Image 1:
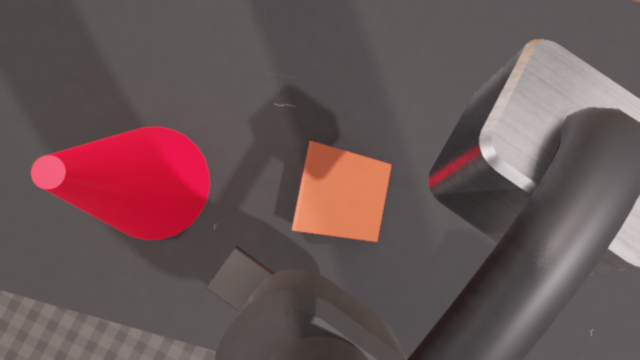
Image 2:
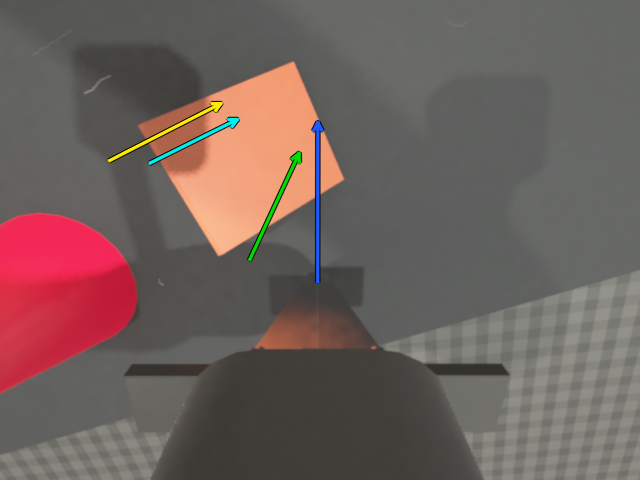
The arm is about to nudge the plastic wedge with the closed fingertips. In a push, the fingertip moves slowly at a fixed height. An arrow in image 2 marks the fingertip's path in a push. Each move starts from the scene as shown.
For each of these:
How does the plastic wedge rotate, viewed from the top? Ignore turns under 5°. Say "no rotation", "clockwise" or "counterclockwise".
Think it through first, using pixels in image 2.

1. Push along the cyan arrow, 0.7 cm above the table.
Center of mass: (243, 162)
Path: (149, 163) to (237, 119)
Looking along the push, its line passes 1.7 cm left of the center of mass.
Pushing on the left turns it clockwise.
Answer: clockwise

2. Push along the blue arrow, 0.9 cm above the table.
Center of mass: (243, 162)
Path: (317, 282) to (317, 122)
Looking along the push, its line passes 3.3 cm right of the center of mass.
Pushing on the right turns it counterclockwise.
Answer: counterclockwise

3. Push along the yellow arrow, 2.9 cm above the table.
Center of mass: (243, 162)
Path: (109, 160) to (220, 103)
Looking along the push, its line passes 2.3 cm left of the center of mass.
Pushing on the left turns it clockwise.
Answer: clockwise
